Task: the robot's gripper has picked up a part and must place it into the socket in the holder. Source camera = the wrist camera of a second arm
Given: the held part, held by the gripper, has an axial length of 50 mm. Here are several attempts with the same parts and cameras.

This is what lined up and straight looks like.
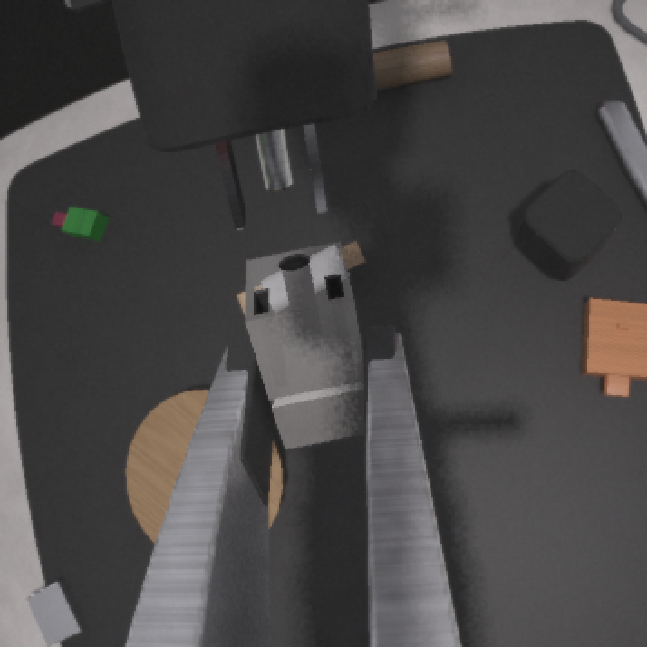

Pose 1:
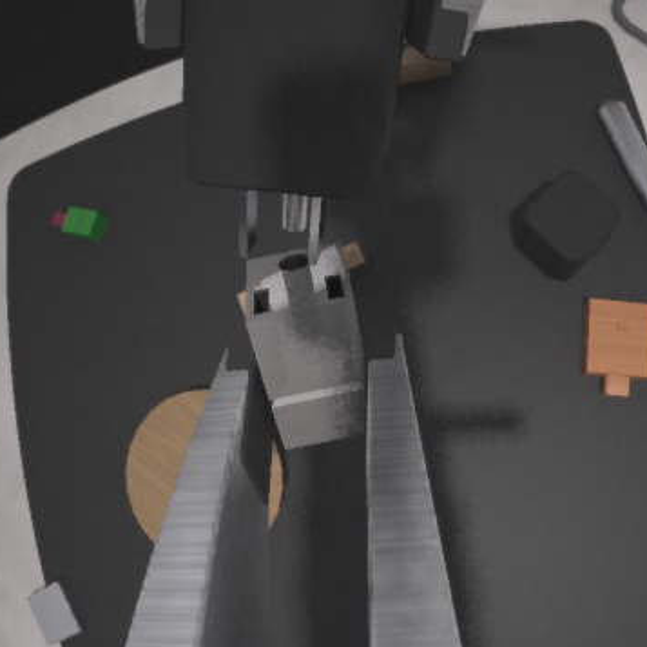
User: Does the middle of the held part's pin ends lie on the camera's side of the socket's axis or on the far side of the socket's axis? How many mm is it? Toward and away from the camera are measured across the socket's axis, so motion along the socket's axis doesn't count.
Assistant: 11.1 mm to the far side
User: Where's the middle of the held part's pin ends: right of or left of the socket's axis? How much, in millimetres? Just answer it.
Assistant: 0.1 mm left
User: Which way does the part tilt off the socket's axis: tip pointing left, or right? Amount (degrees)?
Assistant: 12° left
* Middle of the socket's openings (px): (296, 278)
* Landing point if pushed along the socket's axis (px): (289, 249)
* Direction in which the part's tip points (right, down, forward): [-0.17, 0.69, 0.70]

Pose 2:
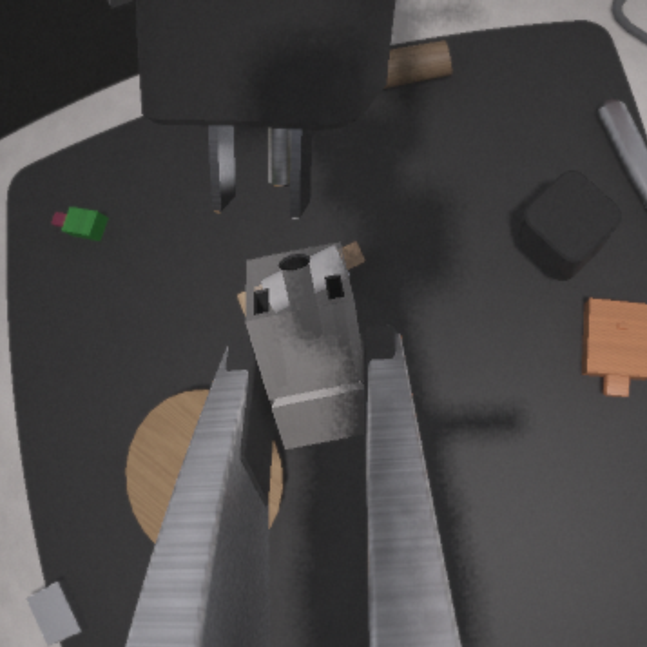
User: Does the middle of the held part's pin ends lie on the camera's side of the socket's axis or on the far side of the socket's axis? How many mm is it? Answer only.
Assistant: 1.4 mm to the far side
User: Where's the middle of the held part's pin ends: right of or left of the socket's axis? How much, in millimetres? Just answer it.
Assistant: 1.2 mm left
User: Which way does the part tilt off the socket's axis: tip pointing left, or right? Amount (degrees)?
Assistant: 10° left
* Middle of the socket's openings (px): (296, 278)
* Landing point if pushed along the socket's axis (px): (288, 275)
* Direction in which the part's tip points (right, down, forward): [-0.13, 0.70, 0.70]

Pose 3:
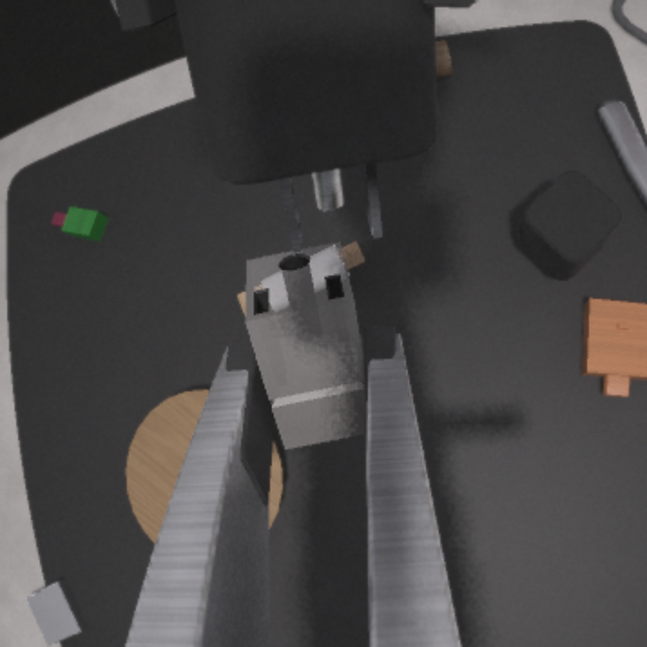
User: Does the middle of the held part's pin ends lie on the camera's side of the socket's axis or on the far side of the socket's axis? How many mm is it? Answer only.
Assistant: 0.1 mm to the far side
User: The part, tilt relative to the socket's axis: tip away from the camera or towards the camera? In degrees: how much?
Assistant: 3° away
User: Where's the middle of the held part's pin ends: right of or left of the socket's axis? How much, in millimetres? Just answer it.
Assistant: 8.1 mm right
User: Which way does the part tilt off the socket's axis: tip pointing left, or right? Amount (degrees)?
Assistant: 0°
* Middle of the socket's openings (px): (296, 278)
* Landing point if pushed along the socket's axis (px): (340, 269)
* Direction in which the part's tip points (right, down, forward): [0.03, 0.64, 0.77]

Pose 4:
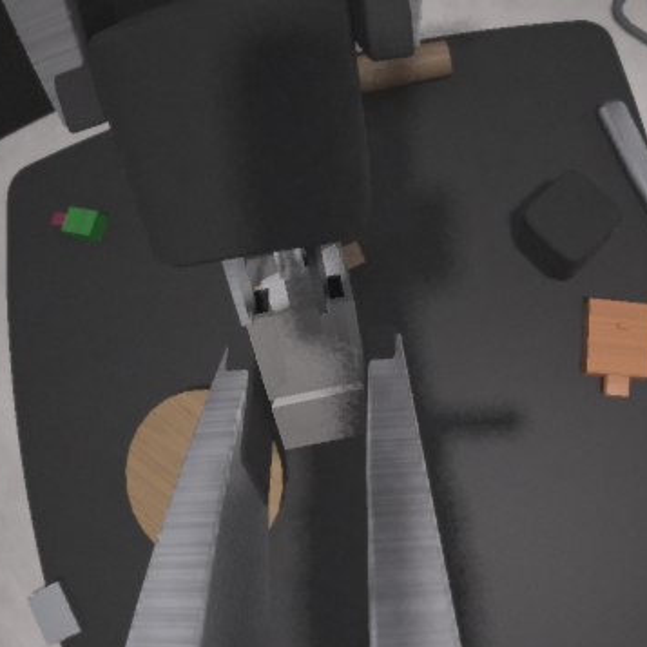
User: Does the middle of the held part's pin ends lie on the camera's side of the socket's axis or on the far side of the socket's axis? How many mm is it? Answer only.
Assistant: 4.8 mm to the camera's side
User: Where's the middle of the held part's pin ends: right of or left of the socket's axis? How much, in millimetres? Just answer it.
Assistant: 1.6 mm left
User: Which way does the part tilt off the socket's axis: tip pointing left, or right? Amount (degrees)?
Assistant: 1° right
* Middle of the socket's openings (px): (296, 278)
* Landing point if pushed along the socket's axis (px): (289, 294)
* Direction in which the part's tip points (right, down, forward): [0.06, 0.68, 0.73]

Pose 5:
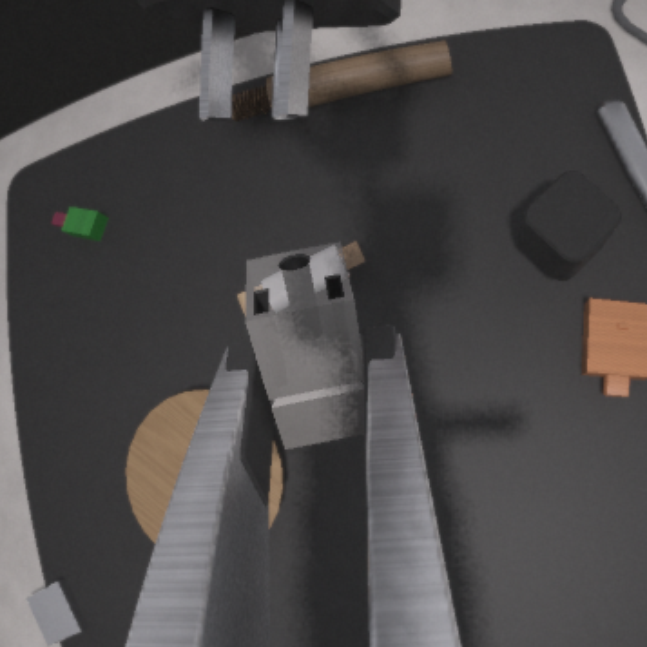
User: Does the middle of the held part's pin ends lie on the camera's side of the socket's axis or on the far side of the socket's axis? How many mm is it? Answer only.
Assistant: 1.6 mm to the camera's side
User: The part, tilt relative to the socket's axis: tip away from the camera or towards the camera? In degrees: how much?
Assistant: 17° towards
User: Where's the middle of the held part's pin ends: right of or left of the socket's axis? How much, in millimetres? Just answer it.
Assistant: 0.6 mm right
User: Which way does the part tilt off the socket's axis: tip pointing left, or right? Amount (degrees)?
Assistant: 12° left
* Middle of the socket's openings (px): (296, 278)
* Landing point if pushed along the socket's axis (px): (300, 282)
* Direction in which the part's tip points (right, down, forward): [-0.07, 0.88, 0.46]

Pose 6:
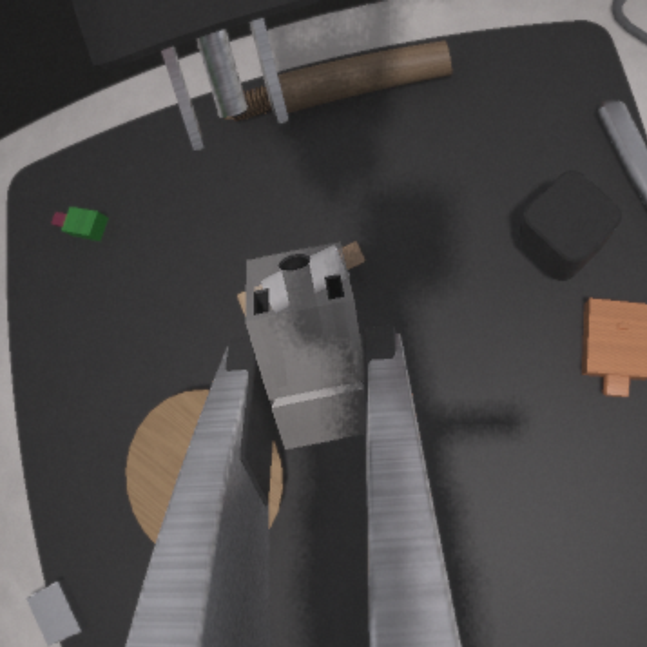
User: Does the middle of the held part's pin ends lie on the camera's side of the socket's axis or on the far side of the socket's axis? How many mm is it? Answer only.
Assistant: 2.1 mm to the far side
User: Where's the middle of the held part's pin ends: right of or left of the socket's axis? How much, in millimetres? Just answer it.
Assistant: 4.3 mm left
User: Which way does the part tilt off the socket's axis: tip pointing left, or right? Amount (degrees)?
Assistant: 5° right
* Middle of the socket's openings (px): (296, 278)
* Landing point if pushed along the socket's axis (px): (271, 278)
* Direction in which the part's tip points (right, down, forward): [0.12, 0.66, 0.74]

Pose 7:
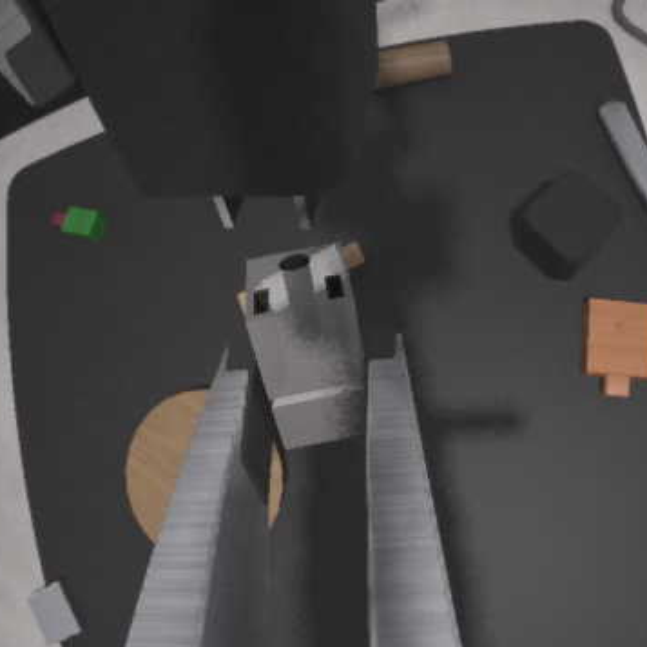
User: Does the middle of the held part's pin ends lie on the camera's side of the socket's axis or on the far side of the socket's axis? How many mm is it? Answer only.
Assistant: 1.8 mm to the far side
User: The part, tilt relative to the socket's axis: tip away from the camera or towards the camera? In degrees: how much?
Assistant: 23° away
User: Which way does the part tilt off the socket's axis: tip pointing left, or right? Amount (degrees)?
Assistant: 3° right
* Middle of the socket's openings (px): (296, 278)
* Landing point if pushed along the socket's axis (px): (295, 273)
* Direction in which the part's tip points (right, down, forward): [-0.03, 0.33, 0.94]
